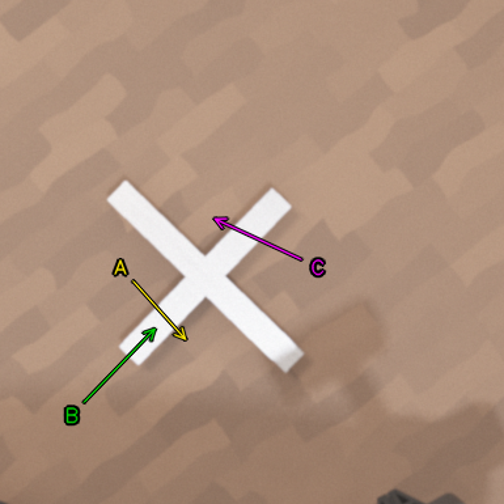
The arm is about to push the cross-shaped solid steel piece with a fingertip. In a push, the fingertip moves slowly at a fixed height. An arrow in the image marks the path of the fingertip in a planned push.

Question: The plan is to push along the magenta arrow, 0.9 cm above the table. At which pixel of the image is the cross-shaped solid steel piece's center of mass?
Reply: (205, 275)

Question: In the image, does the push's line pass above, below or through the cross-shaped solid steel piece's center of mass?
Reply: Above it

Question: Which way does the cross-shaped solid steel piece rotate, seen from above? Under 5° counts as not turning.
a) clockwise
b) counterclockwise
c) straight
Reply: b
